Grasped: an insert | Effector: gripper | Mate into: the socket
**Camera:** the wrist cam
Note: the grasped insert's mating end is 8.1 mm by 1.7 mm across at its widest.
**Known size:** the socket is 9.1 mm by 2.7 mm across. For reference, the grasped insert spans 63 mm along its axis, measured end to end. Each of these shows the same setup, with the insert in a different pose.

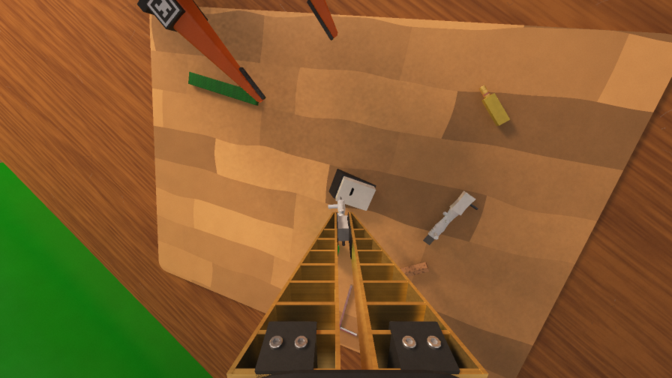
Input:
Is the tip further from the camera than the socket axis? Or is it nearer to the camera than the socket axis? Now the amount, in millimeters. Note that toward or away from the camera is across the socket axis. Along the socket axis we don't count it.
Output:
2.4 mm further
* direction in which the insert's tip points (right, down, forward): [0.00, -0.35, 0.94]

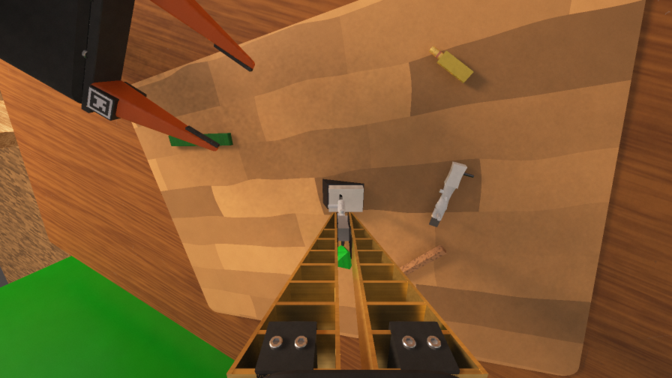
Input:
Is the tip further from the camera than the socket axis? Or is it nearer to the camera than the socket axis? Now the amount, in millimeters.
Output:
0.0 mm
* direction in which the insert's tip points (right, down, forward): [0.00, -0.35, 0.94]

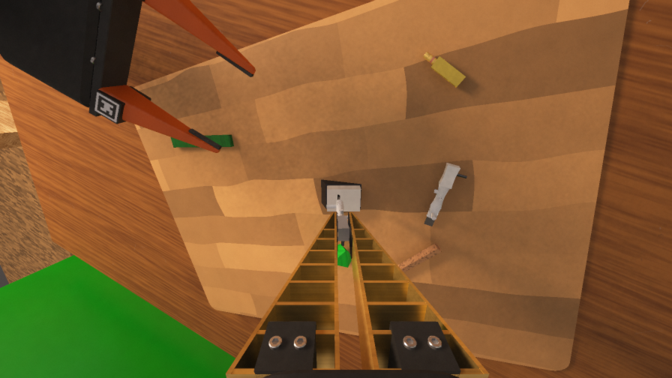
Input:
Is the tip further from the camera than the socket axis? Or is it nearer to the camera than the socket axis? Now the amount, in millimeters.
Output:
2.8 mm nearer
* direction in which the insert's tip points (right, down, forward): [-0.04, -0.36, 0.93]

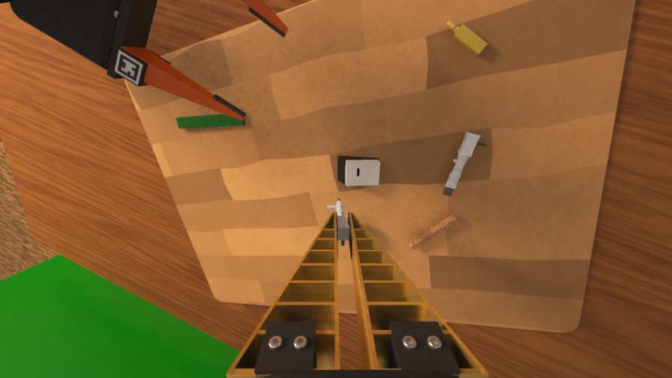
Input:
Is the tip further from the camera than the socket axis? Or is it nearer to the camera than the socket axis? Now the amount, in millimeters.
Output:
15.4 mm further
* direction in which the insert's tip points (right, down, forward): [-0.03, -0.33, 0.94]
